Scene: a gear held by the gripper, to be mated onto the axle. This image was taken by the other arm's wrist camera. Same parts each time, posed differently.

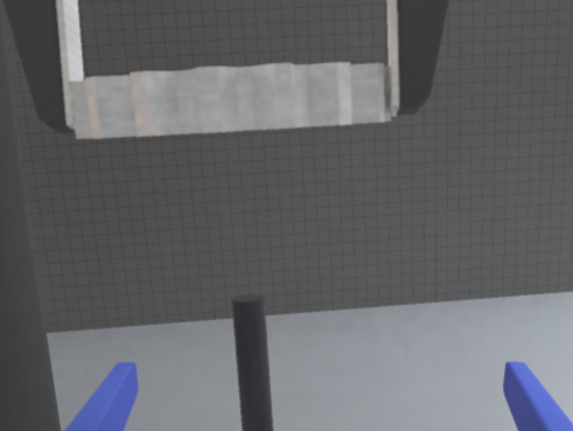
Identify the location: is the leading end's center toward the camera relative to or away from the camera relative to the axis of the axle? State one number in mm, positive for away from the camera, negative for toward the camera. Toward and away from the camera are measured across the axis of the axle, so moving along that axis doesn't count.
0.0
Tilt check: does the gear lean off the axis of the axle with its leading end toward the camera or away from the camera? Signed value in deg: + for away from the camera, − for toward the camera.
0
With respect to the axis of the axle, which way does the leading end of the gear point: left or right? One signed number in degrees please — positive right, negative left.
0
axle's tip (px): (247, 298)

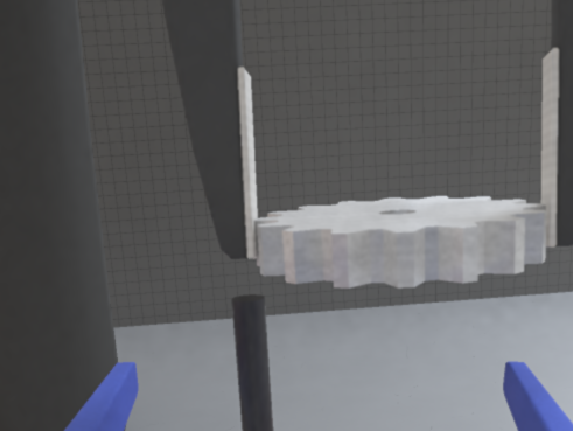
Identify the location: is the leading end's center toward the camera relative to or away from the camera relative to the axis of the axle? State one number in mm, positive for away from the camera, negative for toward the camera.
+6.0
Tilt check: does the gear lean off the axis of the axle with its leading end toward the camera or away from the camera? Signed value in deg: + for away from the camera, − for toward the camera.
0
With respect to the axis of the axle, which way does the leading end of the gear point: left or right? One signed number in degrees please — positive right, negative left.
0
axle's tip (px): (247, 298)

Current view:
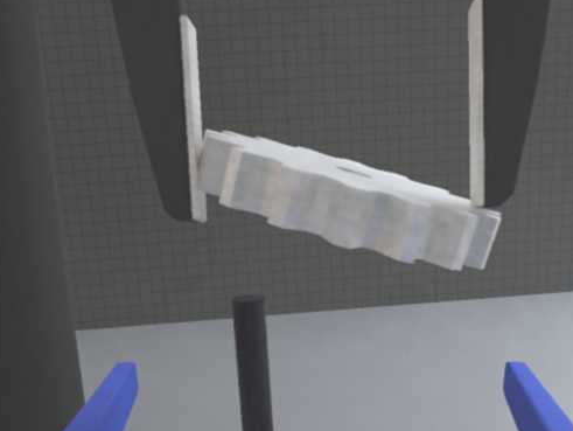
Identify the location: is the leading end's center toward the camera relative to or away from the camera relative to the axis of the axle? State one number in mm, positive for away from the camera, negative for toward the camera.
-0.3
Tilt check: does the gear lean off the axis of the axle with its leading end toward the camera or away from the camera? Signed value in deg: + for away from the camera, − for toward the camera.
+2
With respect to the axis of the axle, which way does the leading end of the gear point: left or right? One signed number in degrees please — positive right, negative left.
-18
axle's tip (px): (247, 298)
